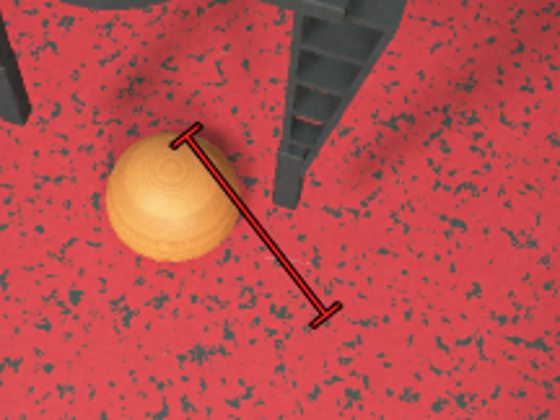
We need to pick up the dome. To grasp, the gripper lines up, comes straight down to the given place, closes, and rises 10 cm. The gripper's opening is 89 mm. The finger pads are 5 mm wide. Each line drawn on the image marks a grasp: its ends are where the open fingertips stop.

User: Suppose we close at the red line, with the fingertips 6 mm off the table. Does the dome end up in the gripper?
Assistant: No
